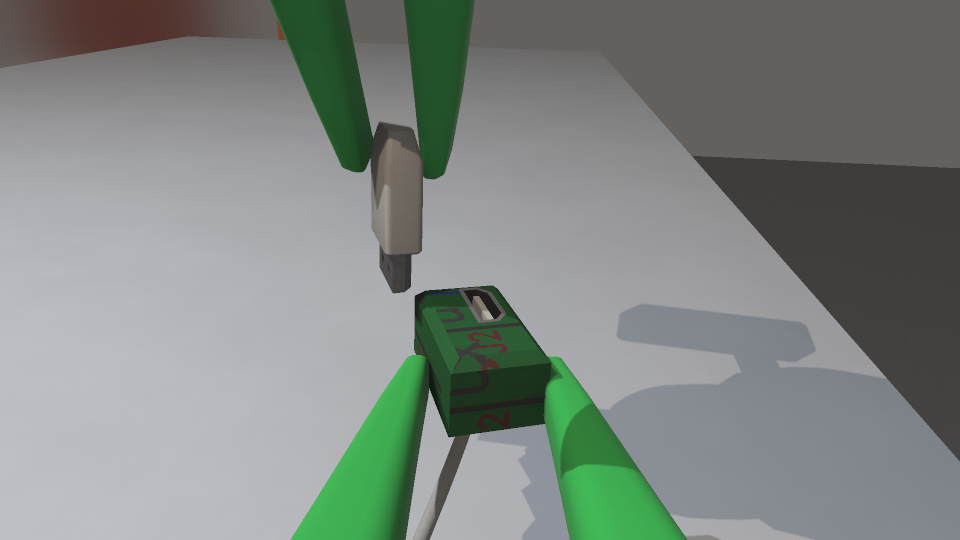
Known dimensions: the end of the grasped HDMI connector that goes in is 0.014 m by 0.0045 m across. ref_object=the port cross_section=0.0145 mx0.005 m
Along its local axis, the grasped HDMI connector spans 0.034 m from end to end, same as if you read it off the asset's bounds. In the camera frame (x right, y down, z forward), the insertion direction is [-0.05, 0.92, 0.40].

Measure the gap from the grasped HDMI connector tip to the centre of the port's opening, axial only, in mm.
1.9

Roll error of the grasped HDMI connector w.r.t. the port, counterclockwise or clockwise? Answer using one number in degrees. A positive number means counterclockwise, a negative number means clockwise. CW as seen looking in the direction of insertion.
2

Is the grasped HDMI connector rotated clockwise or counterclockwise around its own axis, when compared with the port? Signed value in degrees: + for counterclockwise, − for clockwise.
2

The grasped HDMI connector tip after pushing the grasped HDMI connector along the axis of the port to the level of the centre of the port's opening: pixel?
x=395, y=287

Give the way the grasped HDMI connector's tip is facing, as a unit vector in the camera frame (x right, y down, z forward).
[-0.05, 0.92, 0.40]

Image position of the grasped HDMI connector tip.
x=395, y=279

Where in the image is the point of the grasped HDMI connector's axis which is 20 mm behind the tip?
x=395, y=192

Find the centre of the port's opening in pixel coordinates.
x=483, y=303

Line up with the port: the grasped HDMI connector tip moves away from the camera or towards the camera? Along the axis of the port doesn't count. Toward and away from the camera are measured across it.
towards

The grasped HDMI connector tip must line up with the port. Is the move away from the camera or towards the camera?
towards
